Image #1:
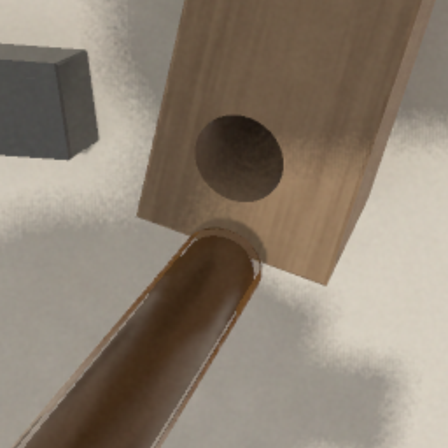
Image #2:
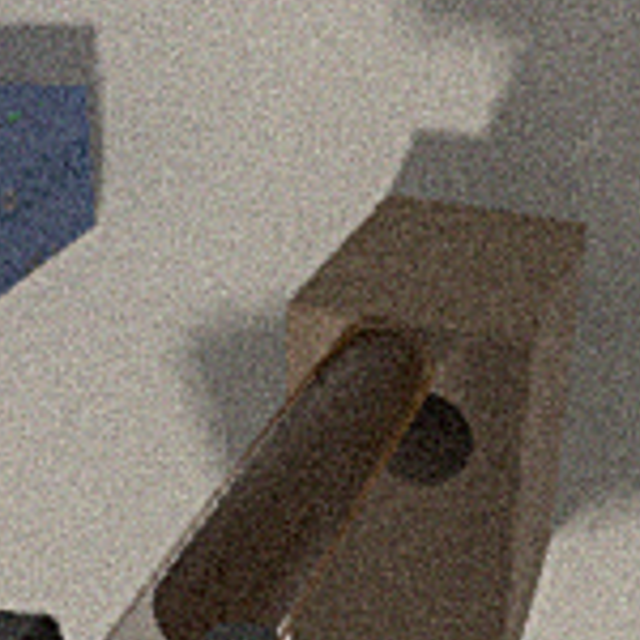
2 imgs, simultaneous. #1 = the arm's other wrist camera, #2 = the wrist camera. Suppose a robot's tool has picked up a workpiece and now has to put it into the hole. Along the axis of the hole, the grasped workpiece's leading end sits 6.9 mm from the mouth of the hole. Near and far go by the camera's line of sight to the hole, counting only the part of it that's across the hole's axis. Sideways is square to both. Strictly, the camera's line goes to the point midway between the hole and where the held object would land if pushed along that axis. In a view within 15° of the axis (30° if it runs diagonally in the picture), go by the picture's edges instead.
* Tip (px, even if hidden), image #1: (223, 263)
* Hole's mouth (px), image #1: (239, 159)
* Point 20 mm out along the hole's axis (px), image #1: (193, 206)
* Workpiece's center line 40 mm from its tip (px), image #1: (109, 421)
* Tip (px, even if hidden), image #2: (385, 361)
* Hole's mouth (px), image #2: (420, 438)
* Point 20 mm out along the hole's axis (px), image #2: (372, 530)
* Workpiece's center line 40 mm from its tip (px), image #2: (249, 560)
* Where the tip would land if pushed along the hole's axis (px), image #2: (402, 335)
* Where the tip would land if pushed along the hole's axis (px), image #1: (236, 245)
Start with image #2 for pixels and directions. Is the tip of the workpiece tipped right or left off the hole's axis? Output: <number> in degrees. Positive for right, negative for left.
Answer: 1
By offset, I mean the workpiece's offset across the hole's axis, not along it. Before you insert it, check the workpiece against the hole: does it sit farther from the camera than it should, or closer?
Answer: Closer
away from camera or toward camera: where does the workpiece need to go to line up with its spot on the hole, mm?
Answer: away from camera, 10 mm
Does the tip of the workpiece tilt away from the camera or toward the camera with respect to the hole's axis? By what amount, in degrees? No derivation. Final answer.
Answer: Away, 1°
